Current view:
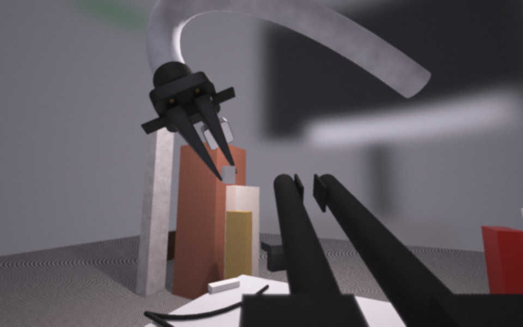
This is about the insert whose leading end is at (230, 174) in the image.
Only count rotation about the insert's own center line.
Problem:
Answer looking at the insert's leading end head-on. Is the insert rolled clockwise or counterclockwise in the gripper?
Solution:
Clockwise

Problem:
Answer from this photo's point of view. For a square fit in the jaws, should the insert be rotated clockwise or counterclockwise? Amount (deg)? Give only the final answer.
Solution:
29° counterclockwise
